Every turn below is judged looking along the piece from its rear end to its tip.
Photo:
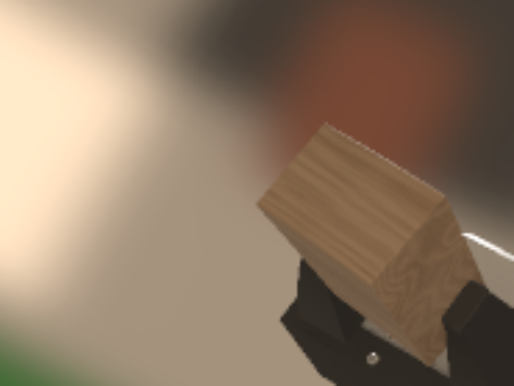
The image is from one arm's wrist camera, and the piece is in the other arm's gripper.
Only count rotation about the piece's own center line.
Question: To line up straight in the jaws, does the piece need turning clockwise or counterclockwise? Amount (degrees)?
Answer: 7° clockwise

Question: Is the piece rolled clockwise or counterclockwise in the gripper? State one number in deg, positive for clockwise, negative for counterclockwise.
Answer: -7
